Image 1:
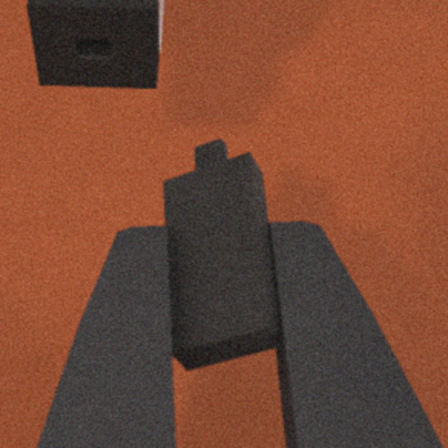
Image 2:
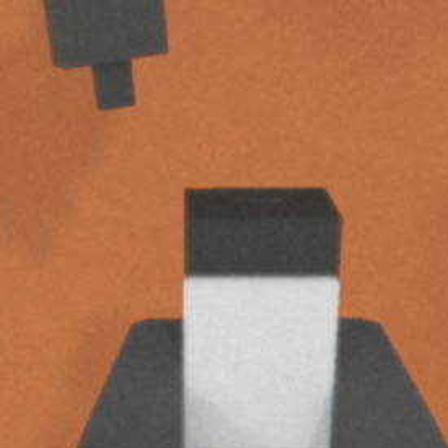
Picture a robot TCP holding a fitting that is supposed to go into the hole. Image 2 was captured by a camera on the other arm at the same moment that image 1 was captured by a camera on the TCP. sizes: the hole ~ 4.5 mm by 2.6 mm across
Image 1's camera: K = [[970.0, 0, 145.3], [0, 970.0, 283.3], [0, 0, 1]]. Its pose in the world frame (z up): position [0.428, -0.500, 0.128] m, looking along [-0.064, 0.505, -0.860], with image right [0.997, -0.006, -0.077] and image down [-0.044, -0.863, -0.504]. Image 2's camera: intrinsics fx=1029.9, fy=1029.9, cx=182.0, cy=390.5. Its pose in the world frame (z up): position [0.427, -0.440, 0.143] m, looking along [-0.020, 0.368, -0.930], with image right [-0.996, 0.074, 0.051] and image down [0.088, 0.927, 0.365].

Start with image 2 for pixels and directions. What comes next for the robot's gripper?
Swing the fitting's tail end 5.1° right, pivoting on its leading end. Turn it 25.0° clockwise, as seen from its tail end. Move the fitting 13.9 mm right and 7.4 mm toward the camera. Then push it straight in.

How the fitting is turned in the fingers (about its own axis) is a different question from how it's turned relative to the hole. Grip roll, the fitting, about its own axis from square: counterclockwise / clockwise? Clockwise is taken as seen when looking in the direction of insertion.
Counterclockwise

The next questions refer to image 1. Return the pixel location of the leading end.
(210, 147)

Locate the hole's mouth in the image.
(94, 49)

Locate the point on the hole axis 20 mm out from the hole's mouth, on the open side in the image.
(76, 185)

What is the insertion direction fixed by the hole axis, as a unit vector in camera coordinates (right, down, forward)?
[0.07, -0.84, 0.54]

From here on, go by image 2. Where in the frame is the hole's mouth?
(258, 202)

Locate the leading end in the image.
(116, 107)

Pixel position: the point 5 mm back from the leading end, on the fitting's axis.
(110, 54)

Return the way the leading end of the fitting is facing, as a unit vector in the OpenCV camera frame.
[0.09, 0.90, 0.43]

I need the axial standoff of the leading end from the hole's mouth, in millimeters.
7.8

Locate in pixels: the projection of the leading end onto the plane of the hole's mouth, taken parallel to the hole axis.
(118, 185)

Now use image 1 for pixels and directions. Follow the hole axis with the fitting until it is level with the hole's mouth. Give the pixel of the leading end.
(212, 98)

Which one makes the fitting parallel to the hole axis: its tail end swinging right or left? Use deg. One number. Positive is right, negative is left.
-5.0

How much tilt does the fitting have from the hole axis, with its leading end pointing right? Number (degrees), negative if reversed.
-5.0
